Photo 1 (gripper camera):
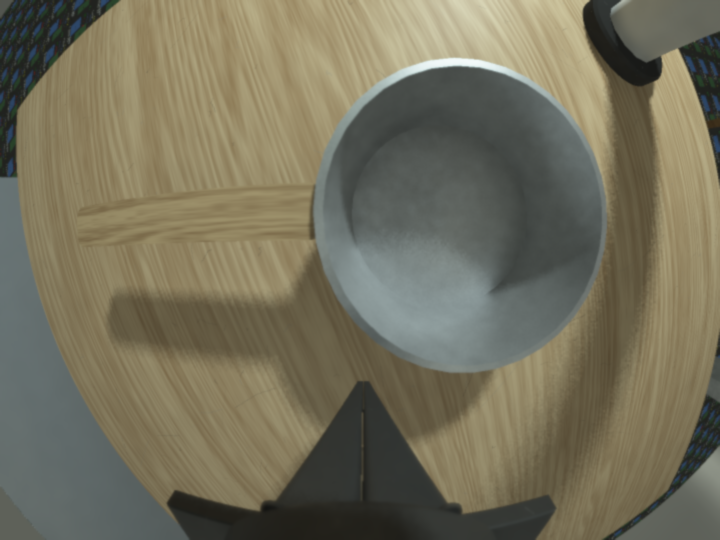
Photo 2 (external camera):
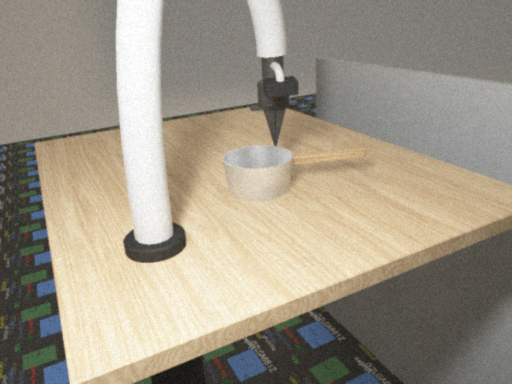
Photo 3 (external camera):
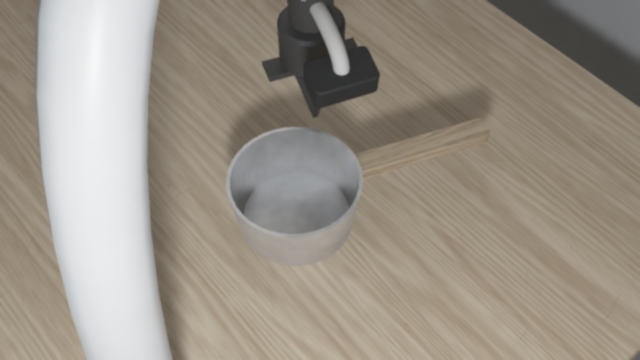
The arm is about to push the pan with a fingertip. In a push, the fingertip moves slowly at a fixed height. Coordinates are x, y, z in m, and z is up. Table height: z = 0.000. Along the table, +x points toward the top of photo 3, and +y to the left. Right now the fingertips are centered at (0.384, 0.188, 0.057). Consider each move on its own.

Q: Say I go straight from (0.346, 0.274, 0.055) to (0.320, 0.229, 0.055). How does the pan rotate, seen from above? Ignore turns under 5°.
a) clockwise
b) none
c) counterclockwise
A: b

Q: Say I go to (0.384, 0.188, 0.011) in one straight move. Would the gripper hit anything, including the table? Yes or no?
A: No

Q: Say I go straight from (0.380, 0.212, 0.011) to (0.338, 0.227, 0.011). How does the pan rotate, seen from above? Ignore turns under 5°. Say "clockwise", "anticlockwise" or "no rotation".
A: anticlockwise

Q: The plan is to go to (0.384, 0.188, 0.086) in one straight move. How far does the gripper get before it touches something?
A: All the way

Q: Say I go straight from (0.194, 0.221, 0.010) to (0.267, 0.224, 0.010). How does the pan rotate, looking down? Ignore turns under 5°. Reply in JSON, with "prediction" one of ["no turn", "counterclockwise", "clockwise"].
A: {"prediction": "clockwise"}

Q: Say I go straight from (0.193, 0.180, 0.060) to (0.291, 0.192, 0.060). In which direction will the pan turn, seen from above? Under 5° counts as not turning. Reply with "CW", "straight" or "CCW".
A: straight

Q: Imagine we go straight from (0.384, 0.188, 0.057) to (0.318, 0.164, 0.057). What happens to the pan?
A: It slides, and turns clockwise by about 25° (seen from above).

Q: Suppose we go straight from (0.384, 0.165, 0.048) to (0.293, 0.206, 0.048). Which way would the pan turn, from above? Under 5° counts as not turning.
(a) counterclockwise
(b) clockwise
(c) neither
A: a

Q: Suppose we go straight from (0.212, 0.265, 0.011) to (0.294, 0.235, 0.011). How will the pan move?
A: It slides, and turns clockwise by about 25° (seen from above).

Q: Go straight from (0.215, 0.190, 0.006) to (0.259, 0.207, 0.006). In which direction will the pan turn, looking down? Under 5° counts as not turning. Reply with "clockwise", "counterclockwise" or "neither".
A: clockwise

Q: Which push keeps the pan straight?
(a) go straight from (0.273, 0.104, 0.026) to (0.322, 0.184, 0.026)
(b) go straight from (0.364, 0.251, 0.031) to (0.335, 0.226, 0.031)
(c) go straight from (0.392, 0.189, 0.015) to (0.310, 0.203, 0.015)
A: (b)

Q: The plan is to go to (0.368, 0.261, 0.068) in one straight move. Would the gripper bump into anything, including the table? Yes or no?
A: No
